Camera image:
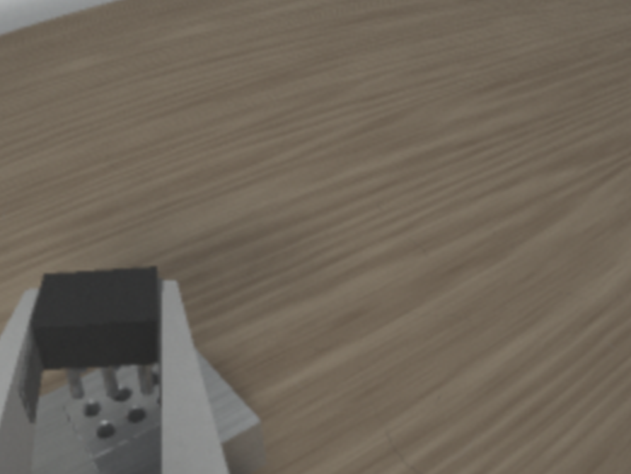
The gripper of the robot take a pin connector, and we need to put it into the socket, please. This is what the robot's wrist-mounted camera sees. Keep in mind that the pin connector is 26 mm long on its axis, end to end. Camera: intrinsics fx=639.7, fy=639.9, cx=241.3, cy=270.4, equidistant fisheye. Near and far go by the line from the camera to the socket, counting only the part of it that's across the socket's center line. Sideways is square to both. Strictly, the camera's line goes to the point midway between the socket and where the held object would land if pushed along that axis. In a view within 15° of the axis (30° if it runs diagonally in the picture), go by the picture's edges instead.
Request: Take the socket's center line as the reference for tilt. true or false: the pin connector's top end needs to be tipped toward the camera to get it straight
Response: false

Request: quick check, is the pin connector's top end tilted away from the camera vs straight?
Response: no

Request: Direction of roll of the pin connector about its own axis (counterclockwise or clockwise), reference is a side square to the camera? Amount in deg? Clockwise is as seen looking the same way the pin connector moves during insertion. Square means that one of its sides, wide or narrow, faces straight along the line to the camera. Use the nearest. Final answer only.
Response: clockwise, 11°

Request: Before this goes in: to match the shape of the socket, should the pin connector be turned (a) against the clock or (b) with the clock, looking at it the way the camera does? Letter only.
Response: a

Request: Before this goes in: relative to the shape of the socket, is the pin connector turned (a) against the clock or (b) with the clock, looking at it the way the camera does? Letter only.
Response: b

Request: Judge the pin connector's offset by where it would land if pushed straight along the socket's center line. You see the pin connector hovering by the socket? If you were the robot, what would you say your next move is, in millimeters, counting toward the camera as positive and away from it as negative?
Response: +1.8 mm

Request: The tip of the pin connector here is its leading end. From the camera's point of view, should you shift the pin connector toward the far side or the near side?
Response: The near side

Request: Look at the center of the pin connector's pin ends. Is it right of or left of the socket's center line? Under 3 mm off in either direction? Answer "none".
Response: none

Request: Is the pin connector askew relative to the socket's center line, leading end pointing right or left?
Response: left

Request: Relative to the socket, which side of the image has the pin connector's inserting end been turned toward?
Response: Left

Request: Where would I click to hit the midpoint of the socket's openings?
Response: x=128, y=403

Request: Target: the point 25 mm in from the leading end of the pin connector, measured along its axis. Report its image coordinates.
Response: x=96, y=297

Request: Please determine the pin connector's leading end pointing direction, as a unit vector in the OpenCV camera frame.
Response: [0.00, 0.79, 0.62]

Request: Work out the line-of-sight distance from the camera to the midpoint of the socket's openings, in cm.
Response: 15.3 cm

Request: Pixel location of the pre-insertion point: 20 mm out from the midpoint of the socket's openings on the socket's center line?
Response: x=107, y=342

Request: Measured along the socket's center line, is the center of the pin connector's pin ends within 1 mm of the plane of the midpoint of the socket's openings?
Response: no

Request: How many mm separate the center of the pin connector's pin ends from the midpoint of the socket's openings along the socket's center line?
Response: 7.3 mm

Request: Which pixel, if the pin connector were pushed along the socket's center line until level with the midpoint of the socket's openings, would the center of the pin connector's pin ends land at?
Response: x=120, y=400

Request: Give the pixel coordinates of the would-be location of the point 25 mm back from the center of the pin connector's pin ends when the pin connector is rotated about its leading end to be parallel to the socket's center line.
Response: x=84, y=295
